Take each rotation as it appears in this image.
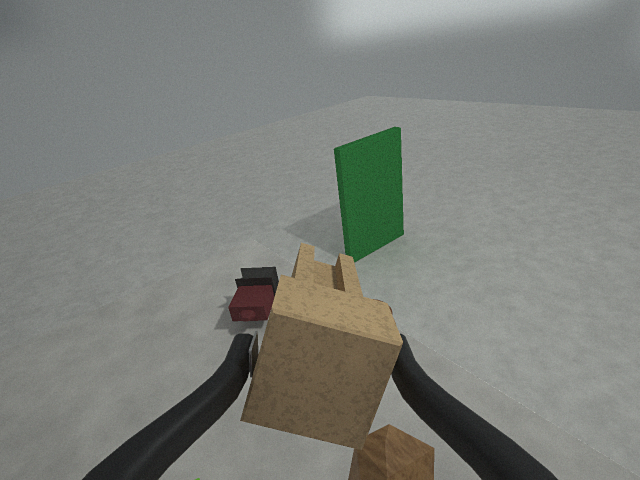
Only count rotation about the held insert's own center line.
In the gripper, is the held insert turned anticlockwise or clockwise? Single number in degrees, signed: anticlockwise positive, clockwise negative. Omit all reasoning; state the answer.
-16
